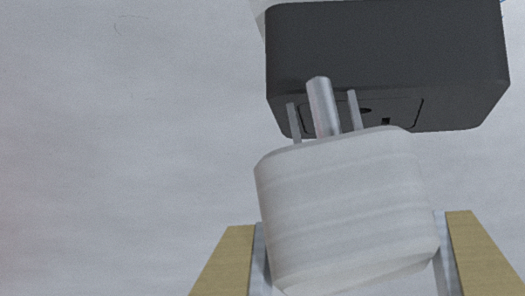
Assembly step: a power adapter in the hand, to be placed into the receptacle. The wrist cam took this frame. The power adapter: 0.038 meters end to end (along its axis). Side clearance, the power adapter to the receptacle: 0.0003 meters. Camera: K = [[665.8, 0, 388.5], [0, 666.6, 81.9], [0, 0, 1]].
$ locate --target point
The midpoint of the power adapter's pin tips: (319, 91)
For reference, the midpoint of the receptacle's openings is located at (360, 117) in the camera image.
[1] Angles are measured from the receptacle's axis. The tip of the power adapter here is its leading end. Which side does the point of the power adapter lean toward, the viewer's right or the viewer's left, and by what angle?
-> The viewer's left, 9°
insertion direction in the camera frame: [-0.07, -0.95, 0.30]
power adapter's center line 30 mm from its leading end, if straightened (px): (325, 244)
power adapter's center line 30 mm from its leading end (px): (351, 238)

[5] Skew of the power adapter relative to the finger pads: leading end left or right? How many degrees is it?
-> left, 9 degrees
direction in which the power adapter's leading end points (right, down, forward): [-0.24, -0.90, 0.37]
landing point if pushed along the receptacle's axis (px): (319, 86)

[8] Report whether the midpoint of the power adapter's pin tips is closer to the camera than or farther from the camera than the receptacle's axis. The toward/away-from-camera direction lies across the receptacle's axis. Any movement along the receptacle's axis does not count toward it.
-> closer

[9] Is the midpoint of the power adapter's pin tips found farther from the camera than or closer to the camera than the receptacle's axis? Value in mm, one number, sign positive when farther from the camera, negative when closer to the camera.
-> -26
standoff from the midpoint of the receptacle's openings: 1 mm
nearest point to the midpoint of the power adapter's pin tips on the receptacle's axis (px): (360, 121)
